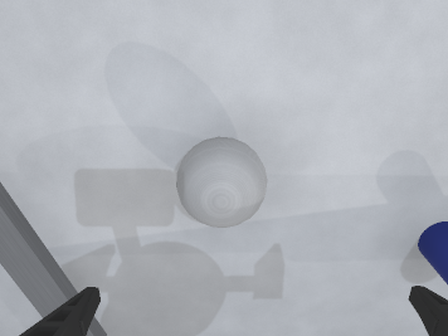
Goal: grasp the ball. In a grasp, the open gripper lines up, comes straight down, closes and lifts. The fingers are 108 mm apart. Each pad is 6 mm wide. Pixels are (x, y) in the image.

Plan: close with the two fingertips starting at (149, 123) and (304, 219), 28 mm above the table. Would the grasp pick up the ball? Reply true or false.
true
